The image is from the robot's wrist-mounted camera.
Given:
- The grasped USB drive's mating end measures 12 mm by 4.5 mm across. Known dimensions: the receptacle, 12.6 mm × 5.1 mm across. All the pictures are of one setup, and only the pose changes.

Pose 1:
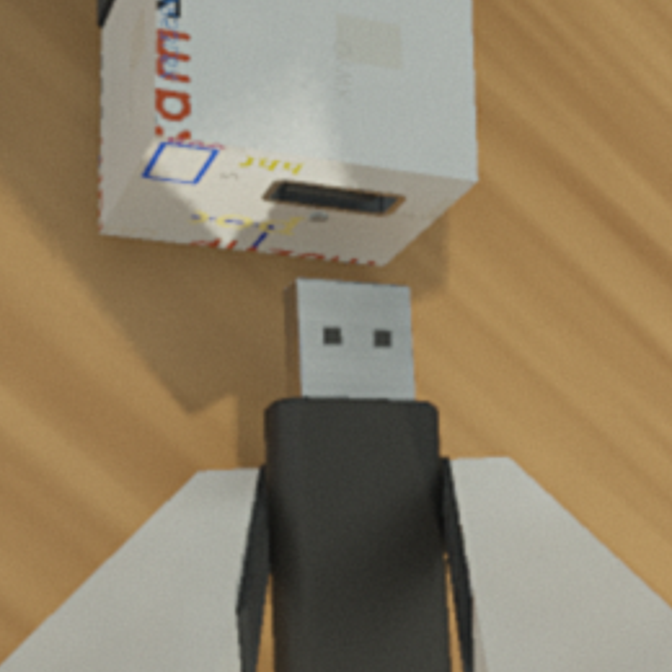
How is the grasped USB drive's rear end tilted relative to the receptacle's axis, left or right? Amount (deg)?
right, 2°
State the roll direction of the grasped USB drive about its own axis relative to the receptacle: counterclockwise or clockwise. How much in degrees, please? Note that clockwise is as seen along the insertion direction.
clockwise, 2°
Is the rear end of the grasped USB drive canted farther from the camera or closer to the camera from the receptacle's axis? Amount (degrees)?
farther, 4°
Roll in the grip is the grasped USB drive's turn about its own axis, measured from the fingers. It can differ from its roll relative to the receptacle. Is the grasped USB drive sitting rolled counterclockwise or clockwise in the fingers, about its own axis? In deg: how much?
clockwise, 23°
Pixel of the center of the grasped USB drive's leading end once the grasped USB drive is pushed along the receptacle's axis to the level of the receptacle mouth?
(344, 189)
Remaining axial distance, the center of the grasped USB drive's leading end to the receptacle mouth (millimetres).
10 mm

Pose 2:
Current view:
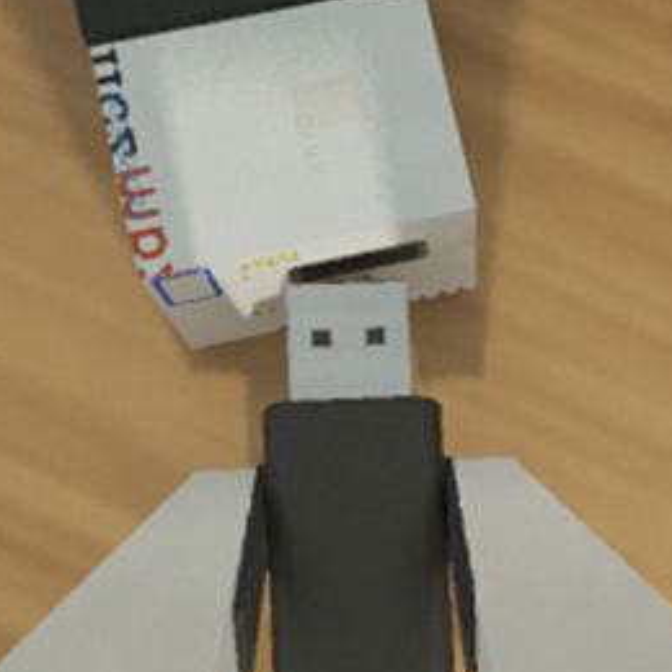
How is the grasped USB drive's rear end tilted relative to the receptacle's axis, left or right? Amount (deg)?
left, 10°
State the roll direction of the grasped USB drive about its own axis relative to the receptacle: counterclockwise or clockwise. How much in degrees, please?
clockwise, 3°
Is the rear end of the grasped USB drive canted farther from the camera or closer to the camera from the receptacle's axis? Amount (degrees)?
farther, 2°
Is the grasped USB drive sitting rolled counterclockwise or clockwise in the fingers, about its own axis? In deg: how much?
0°
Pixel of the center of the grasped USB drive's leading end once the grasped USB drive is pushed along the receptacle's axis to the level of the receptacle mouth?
(342, 266)
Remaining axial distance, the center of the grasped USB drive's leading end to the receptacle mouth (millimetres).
2 mm

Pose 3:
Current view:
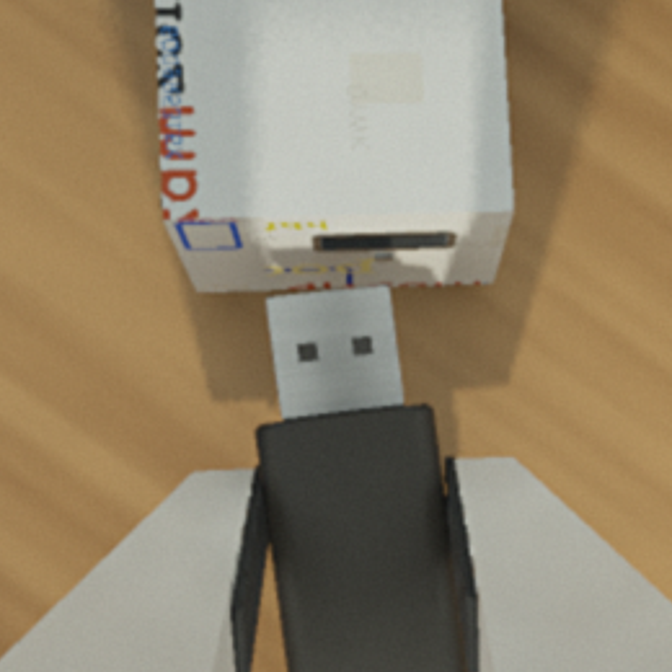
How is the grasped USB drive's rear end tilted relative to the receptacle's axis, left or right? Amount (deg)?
right, 5°
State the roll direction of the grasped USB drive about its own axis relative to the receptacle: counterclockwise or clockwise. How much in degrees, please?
counterclockwise, 1°
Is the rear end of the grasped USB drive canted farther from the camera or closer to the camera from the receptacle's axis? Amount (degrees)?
farther, 10°
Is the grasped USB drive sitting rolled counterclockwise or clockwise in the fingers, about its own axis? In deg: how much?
0°
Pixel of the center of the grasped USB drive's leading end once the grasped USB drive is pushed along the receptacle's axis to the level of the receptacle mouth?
(325, 242)
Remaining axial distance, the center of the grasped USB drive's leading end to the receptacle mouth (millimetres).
5 mm

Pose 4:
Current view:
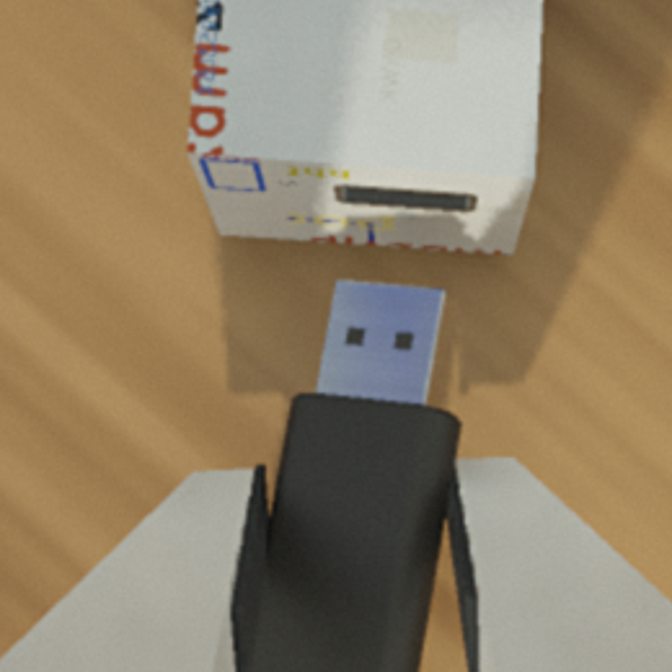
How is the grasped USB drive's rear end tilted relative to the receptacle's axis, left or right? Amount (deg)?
left, 7°
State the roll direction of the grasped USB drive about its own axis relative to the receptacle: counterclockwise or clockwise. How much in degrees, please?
counterclockwise, 23°
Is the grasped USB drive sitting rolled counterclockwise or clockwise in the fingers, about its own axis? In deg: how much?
counterclockwise, 23°
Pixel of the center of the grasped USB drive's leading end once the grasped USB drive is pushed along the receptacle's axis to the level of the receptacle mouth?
(402, 205)
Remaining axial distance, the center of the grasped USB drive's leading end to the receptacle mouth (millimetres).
9 mm

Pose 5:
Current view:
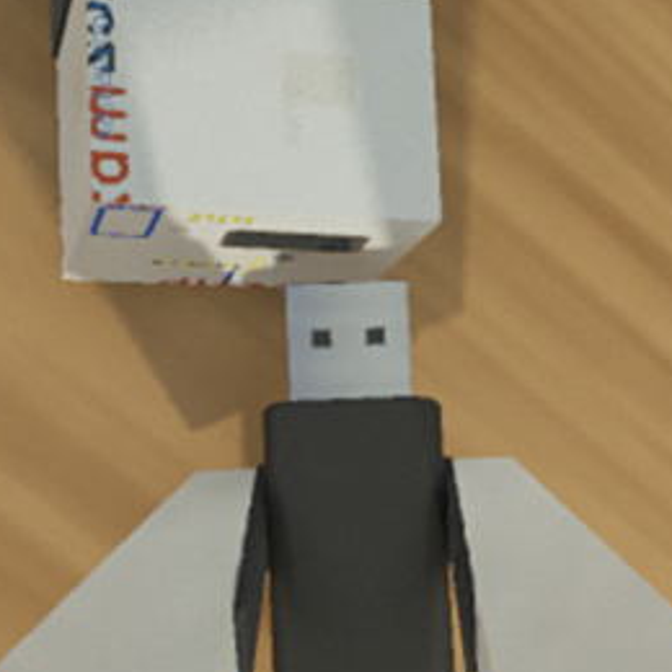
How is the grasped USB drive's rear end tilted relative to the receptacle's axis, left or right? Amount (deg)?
0°
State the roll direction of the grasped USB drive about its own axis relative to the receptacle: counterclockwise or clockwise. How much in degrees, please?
counterclockwise, 17°
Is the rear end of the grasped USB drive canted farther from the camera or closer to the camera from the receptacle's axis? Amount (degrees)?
0°
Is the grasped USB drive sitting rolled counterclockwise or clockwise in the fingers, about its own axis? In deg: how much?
0°
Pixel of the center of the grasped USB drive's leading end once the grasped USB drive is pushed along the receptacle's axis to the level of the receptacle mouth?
(344, 247)
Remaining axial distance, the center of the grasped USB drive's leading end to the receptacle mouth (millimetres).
4 mm

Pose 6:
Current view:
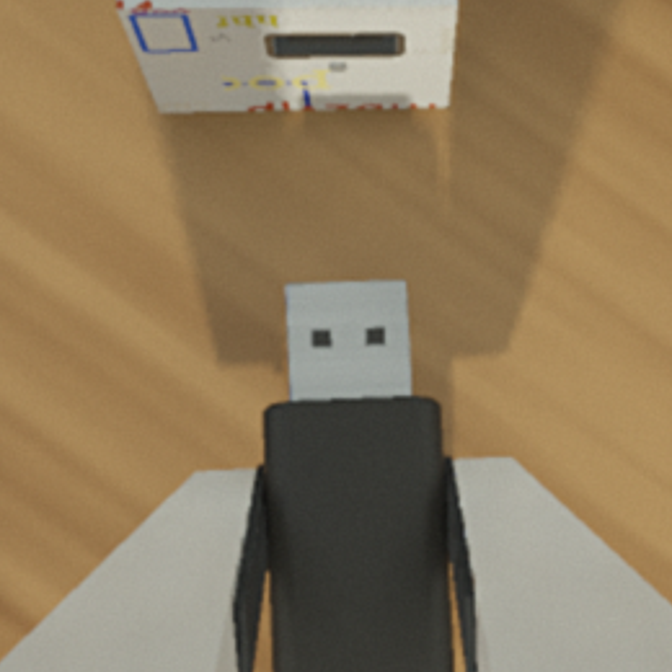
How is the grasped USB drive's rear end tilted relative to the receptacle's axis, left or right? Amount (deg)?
0°
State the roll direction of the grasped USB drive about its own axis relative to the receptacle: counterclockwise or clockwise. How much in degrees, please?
0°
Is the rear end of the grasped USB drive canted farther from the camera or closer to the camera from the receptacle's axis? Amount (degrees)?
0°
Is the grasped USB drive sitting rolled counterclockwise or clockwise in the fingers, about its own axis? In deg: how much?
0°
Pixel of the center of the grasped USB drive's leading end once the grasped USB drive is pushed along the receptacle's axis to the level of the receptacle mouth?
(335, 45)
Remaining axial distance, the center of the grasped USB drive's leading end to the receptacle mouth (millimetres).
25 mm

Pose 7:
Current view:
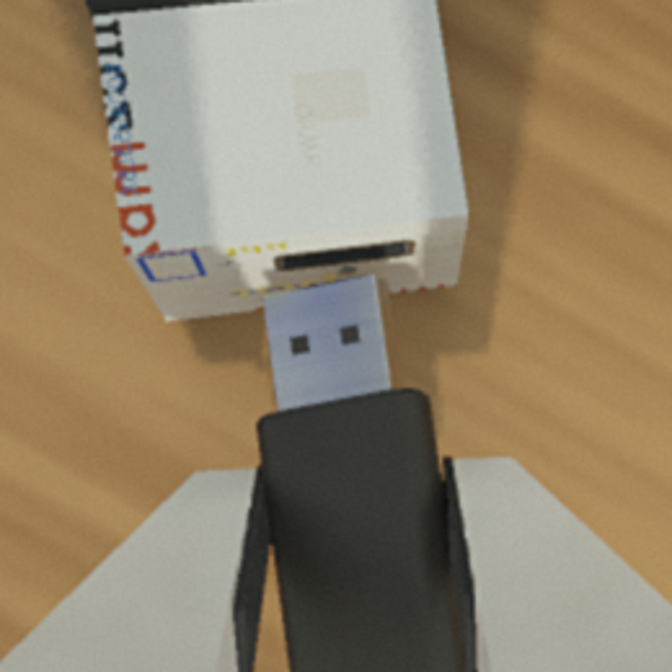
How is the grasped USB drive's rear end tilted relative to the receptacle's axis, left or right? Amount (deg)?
0°
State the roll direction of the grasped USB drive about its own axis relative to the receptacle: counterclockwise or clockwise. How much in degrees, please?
counterclockwise, 19°
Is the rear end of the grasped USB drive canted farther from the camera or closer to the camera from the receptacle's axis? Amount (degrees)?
0°
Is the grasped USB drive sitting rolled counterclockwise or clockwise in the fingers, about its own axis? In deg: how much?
counterclockwise, 19°
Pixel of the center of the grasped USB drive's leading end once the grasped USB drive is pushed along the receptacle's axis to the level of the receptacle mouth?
(321, 258)
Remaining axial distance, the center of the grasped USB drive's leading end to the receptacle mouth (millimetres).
3 mm

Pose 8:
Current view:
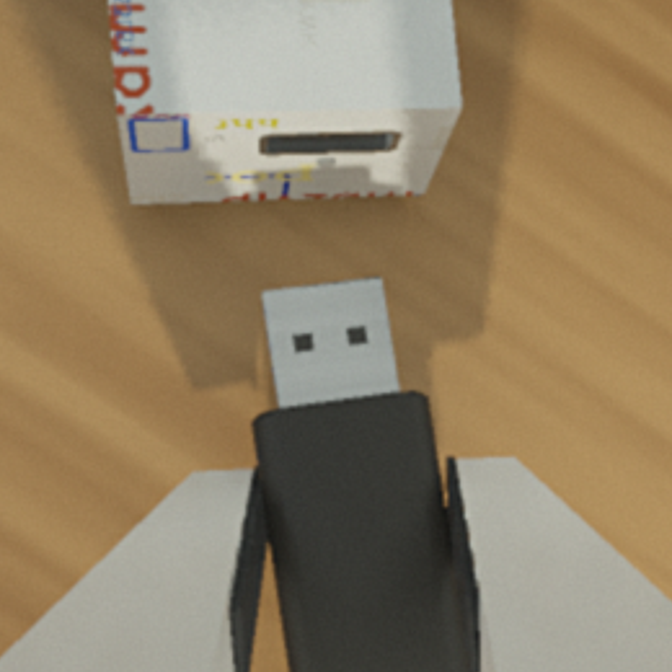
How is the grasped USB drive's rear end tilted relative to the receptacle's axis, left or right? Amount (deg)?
right, 4°
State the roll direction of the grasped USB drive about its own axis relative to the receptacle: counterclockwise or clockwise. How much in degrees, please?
counterclockwise, 4°
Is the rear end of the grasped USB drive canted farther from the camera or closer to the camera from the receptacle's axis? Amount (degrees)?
0°
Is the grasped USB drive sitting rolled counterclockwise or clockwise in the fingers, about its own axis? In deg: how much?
clockwise, 3°
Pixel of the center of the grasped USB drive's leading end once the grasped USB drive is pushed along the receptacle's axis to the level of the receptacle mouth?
(308, 145)
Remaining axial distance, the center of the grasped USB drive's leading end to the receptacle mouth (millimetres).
15 mm
